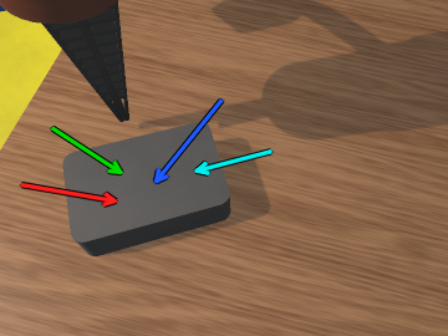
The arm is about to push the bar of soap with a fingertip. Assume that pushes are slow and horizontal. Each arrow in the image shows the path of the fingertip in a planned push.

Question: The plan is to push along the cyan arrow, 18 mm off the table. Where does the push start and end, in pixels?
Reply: From (270, 151) to (197, 170)

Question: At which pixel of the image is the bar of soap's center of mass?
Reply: (149, 187)

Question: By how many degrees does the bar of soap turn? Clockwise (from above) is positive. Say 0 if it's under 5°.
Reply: 0
